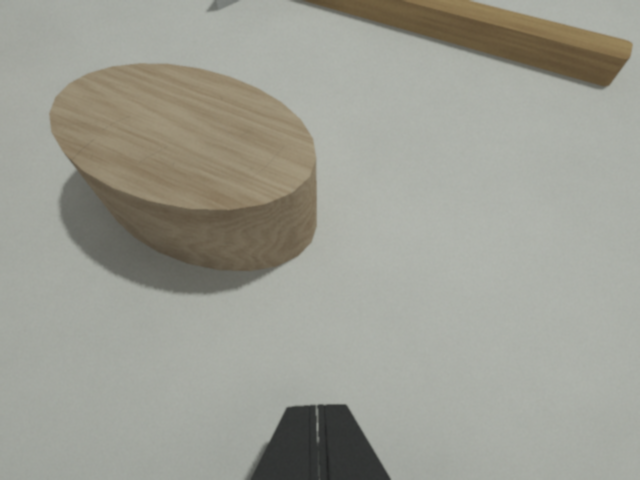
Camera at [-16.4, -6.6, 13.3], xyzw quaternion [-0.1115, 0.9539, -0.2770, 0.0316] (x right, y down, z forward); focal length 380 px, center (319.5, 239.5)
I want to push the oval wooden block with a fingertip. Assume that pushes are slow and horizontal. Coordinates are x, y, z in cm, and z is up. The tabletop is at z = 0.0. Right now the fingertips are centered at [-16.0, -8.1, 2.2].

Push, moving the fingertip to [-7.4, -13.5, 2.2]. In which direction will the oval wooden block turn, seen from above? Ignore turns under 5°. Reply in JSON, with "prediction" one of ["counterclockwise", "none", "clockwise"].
{"prediction": "clockwise"}

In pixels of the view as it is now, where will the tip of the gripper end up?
[127, 199]
